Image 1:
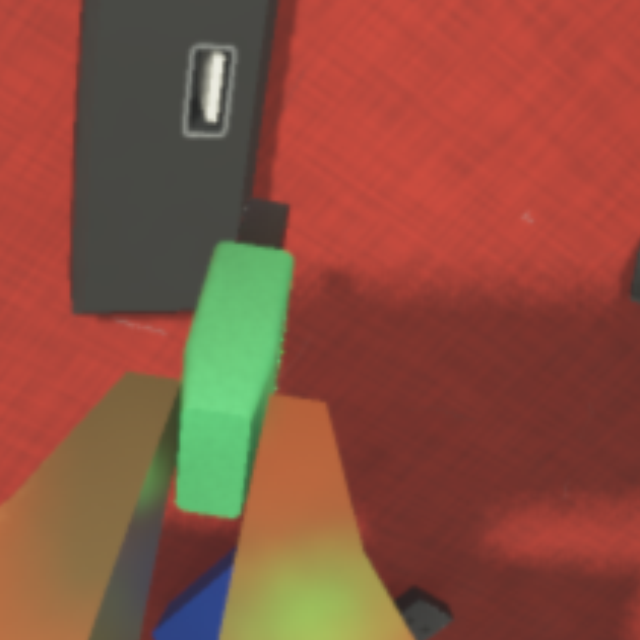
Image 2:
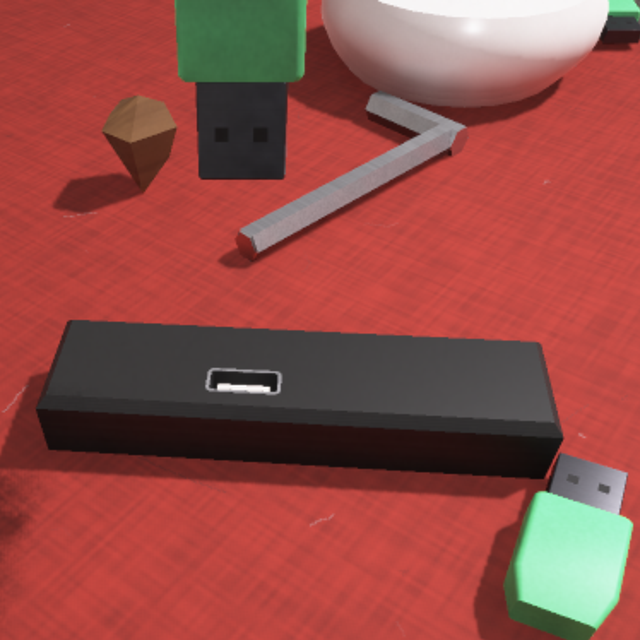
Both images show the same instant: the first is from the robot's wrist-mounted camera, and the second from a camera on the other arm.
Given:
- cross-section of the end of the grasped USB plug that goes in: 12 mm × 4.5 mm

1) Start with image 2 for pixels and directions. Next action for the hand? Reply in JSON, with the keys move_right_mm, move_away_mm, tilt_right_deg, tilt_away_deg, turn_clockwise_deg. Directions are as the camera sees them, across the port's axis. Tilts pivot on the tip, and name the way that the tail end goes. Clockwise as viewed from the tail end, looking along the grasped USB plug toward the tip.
{"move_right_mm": -0.1, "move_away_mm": 1.0, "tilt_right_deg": 0, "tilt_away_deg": -17, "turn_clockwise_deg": 0}

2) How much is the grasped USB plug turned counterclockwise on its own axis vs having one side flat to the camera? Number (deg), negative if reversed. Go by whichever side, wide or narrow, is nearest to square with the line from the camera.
-5

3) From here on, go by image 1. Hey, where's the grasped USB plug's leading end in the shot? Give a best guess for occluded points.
(263, 246)

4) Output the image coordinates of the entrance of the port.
(208, 91)

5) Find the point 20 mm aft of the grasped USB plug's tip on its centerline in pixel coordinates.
(236, 359)

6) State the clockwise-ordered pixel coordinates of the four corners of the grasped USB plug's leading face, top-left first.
(248, 195), (291, 202), (277, 295), (237, 289)

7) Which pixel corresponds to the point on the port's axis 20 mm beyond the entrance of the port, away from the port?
(229, 162)

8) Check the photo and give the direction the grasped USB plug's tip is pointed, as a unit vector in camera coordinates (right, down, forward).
[0.00, -0.66, 0.76]

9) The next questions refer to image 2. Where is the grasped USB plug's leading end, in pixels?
(242, 176)

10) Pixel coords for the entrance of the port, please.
(243, 381)

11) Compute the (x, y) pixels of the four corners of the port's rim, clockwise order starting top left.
(211, 370), (278, 373), (276, 392), (208, 388)

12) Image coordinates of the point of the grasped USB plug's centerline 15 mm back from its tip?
(242, 52)

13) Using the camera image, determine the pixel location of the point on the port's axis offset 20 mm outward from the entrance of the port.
(242, 289)

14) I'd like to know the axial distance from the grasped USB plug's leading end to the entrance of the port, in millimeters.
39.5

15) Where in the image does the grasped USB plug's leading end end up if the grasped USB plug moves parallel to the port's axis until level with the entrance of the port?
(244, 384)

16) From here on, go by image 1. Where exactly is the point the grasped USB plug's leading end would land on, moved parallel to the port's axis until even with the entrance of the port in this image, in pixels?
(216, 90)

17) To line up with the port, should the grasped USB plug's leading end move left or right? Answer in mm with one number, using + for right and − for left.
-1.0

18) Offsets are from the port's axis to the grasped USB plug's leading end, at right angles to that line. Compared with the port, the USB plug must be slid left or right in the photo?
Left

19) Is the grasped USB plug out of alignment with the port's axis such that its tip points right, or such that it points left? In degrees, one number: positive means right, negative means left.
16

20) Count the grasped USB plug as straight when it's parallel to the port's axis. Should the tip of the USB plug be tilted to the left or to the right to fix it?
The tip should be tilted to the left.
